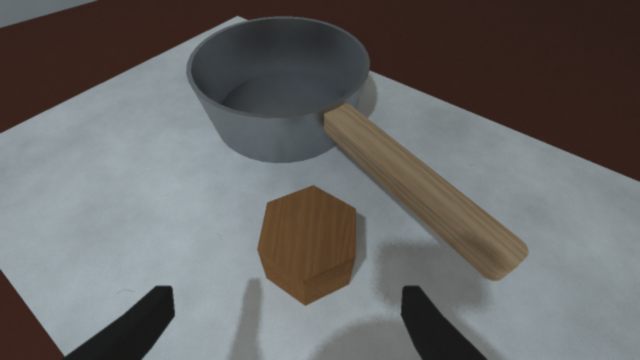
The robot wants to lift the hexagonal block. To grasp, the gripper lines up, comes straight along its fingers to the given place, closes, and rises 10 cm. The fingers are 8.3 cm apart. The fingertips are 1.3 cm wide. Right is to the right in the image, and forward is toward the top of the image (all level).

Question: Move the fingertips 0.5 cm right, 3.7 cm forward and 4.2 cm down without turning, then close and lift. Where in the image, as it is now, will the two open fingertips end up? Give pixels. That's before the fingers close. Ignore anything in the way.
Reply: (229, 256) and (383, 256)

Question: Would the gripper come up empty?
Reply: No.

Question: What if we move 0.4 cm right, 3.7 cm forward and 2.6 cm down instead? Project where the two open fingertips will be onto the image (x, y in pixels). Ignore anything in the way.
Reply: (221, 242) and (387, 242)
